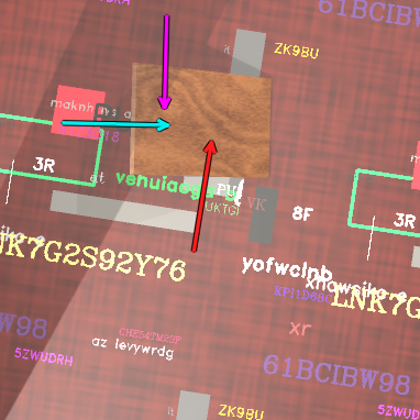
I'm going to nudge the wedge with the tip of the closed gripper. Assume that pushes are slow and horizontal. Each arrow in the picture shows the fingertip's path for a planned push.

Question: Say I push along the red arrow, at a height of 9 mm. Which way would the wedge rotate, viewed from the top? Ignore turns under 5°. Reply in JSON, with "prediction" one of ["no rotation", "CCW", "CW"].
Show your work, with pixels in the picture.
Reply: The push goes from (193, 250) to (211, 142).
In the picture, it goes mostly up.
The center of mass is at (186, 124).
The push's line passes right of the center of mass.
Pushing up, right of the center of mass, turns it counterclockwise.
Answer: {"prediction": "CCW"}
